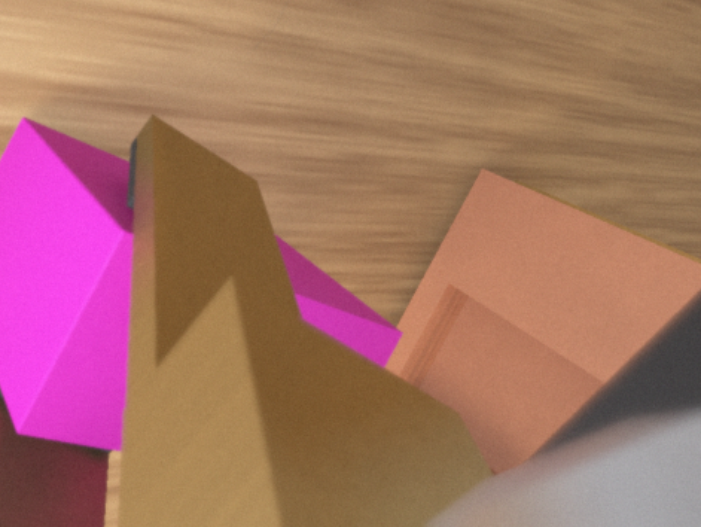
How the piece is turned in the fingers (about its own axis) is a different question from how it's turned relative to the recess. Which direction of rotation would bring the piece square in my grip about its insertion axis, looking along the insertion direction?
Clockwise

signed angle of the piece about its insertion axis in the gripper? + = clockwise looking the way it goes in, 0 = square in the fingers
-14°

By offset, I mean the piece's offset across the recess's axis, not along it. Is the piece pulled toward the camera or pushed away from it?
pushed
